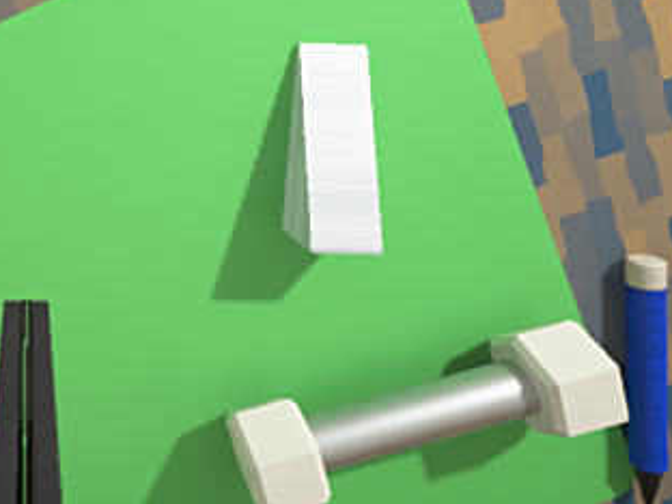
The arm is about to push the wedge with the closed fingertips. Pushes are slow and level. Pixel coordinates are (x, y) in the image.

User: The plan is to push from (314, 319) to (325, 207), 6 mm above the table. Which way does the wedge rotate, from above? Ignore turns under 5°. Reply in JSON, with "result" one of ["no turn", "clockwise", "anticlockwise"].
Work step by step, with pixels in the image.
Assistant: In the image, it goes mostly up.
The center of mass is at (330, 169). Projected to the push's height, it's at (325, 167).
The push's line passes through the center of mass.
Pushing up, through the center of mass, slides it with almost no turn.
Answer: {"result": "no turn"}
